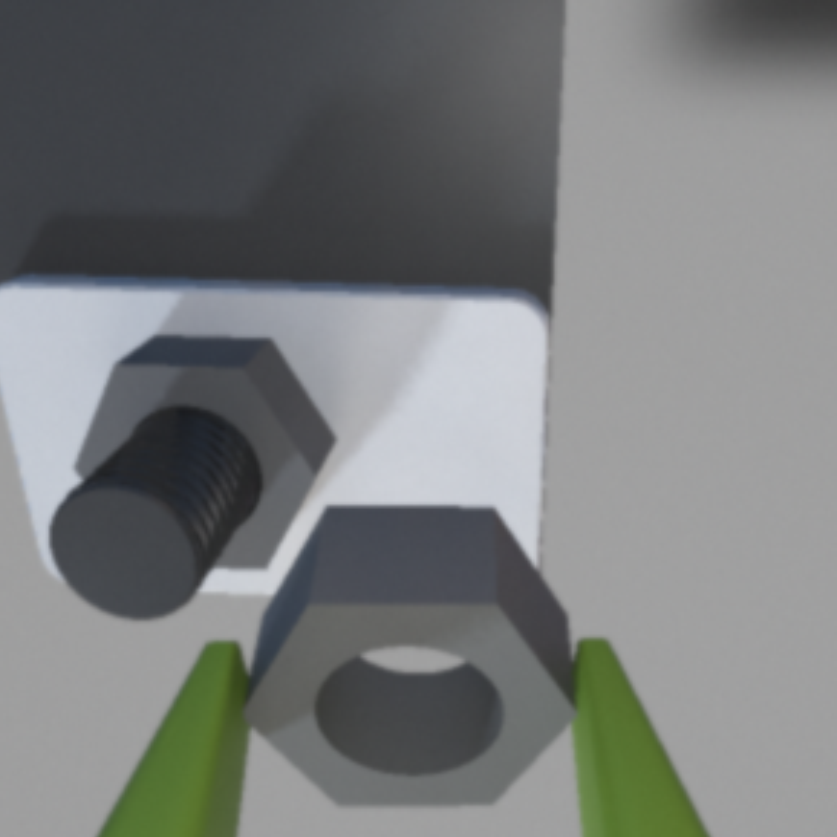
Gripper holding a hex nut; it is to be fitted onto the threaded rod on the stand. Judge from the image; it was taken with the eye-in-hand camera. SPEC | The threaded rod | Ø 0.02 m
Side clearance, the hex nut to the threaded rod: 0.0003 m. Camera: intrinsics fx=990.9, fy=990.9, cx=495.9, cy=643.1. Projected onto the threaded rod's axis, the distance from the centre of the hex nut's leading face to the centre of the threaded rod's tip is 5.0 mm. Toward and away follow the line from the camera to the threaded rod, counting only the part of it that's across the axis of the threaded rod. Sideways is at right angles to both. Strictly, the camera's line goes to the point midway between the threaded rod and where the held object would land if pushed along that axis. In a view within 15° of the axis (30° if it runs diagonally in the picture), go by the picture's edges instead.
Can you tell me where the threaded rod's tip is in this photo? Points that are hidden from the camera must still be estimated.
x=123, y=556
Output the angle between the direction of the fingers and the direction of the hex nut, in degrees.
9.0
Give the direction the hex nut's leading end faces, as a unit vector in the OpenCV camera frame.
[-0.02, -0.68, 0.73]
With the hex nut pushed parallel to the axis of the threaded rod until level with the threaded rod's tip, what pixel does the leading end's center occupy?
x=420, y=593
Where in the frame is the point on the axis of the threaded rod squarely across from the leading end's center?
x=108, y=574
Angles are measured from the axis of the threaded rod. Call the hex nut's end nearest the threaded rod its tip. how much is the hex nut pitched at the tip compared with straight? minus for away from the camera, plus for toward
+8.2°
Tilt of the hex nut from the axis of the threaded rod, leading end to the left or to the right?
left
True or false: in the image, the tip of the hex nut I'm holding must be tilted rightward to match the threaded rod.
True
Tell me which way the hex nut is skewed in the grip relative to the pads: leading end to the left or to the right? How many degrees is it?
1.4° right
